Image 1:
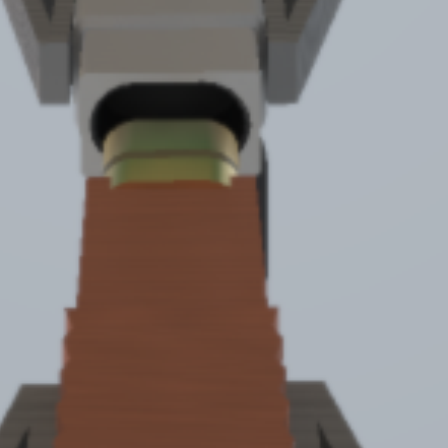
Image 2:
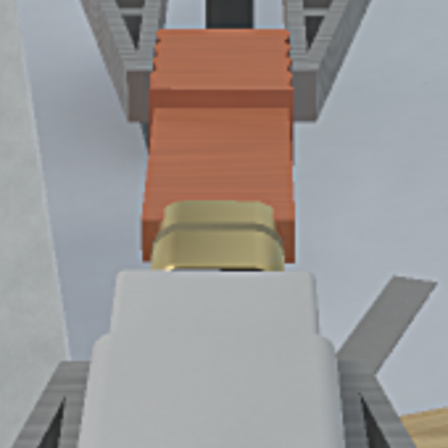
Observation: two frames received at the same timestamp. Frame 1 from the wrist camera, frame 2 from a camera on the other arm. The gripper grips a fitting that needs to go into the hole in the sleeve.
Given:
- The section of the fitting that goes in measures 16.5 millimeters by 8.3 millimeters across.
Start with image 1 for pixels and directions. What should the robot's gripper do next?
It's lined up and straight, so push it straight in.
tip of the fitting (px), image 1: x=170, y=149
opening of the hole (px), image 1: x=170, y=125
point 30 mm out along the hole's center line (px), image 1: x=171, y=249
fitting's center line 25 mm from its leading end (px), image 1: x=171, y=255
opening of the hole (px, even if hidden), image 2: x=216, y=326
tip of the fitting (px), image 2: x=216, y=296
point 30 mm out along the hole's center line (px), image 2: x=219, y=199
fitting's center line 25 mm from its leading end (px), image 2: x=219, y=194
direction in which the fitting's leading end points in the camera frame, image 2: [-0.01, 0.31, -0.95]
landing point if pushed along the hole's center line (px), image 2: x=216, y=326
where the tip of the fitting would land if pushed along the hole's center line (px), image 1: x=170, y=125
